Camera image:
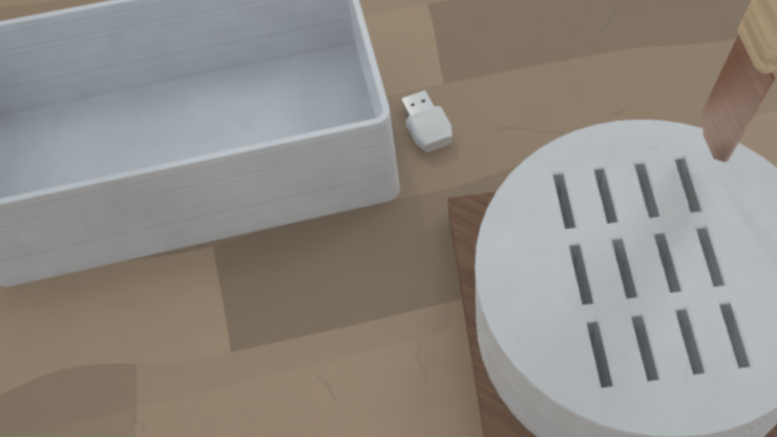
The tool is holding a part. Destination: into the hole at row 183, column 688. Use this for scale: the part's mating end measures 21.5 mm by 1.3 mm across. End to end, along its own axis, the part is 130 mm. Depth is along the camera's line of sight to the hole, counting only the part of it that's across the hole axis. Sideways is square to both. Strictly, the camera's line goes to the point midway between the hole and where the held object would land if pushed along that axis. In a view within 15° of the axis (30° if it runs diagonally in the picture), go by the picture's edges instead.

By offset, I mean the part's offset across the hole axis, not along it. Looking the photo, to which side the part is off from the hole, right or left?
Right
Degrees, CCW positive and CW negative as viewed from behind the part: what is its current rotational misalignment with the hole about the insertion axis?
8.7°
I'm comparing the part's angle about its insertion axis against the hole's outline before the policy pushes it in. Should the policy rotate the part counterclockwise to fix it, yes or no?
No.
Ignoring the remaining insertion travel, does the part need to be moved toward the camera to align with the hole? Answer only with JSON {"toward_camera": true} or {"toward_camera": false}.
{"toward_camera": true}
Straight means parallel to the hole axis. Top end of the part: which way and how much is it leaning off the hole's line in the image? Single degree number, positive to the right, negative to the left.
5.0°
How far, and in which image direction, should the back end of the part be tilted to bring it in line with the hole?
5.0° to the left
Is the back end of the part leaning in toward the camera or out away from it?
toward
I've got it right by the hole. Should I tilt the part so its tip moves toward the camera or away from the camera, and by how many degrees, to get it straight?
Tip toward the camera, 6.8°
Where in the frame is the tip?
(709, 146)
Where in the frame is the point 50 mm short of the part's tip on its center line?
(747, 72)
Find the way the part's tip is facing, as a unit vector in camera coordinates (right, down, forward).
[-0.04, 0.38, 0.92]
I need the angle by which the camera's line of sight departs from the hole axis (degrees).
35.9°
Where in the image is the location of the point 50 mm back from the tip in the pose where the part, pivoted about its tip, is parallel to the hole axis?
(739, 54)
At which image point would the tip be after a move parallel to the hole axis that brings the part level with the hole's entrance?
(703, 162)
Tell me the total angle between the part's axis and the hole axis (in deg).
8.4°
